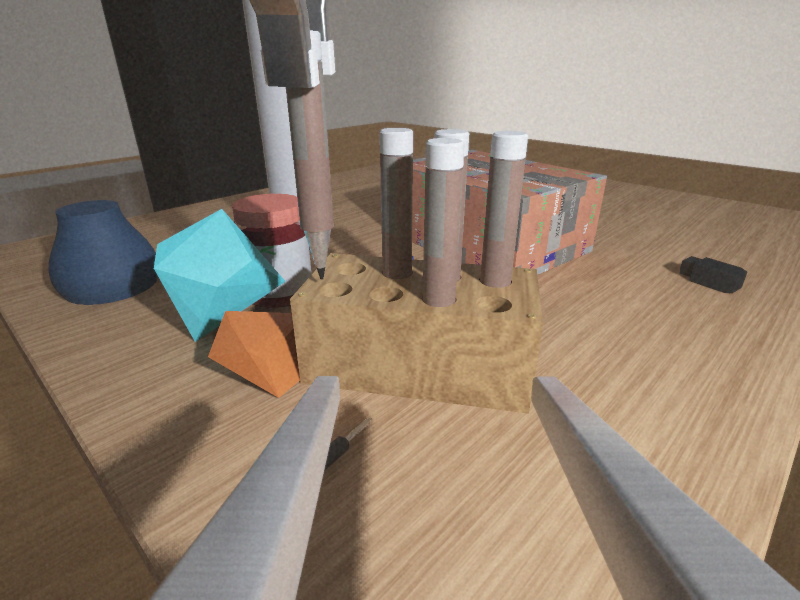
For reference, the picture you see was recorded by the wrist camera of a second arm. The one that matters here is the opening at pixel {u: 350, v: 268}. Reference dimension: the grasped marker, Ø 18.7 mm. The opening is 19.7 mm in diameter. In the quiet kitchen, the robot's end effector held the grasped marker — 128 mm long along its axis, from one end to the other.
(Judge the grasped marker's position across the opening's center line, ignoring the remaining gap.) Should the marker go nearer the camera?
No
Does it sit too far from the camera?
No.
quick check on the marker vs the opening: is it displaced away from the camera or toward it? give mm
toward the camera, 23 mm
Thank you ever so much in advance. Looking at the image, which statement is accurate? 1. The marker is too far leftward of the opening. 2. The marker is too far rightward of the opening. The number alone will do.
1
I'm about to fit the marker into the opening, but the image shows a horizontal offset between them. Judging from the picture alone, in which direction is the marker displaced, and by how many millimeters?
Left, 18 mm.
